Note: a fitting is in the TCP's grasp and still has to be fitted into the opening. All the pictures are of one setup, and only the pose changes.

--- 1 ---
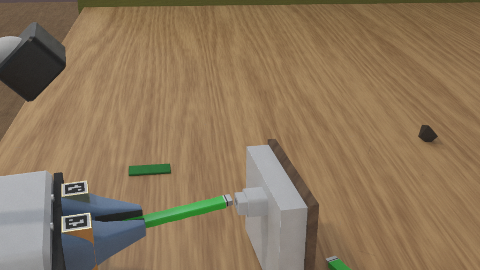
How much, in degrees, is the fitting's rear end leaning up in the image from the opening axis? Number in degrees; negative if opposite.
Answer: -8.0
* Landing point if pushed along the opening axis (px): (235, 199)
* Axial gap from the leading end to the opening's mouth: 2.8 mm

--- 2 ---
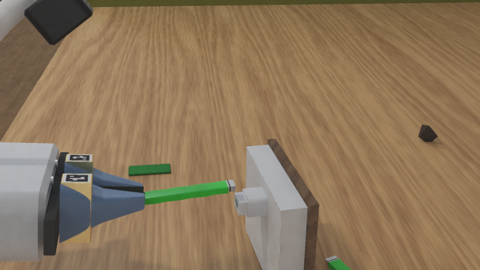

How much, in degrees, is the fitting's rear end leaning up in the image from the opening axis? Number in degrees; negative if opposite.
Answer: -2.3
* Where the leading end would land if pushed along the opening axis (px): (236, 185)
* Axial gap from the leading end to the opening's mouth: 1.3 mm

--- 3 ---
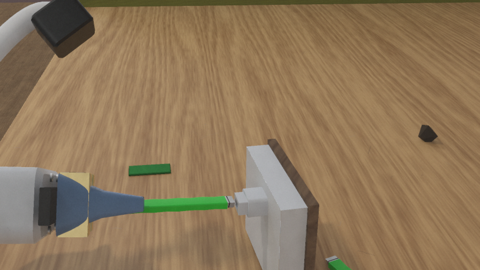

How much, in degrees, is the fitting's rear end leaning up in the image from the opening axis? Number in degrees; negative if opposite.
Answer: 3.2
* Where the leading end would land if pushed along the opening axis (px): (236, 201)
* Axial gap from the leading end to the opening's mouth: 2.3 mm

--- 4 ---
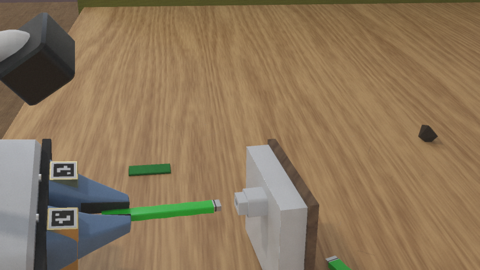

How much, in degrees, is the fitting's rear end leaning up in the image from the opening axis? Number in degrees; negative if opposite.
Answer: 0.3
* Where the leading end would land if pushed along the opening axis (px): (236, 203)
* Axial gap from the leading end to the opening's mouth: 10.7 mm

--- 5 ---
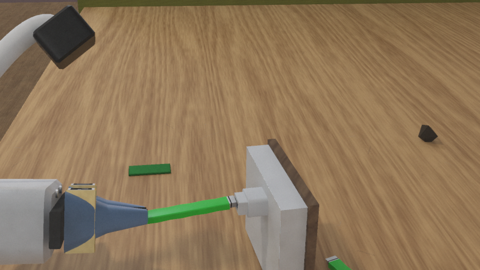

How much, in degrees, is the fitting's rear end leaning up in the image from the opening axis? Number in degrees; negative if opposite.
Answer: -4.1
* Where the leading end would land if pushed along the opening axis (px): (235, 201)
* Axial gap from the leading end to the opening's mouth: 0.4 mm

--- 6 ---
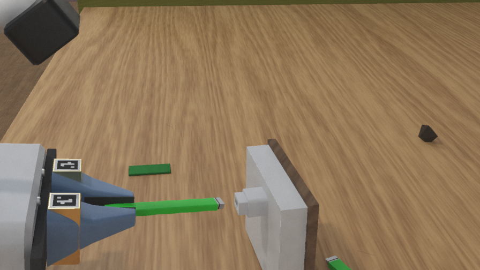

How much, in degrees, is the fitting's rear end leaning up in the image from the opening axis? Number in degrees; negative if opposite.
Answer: 2.0
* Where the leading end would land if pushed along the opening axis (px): (236, 202)
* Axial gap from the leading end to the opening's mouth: 9.5 mm
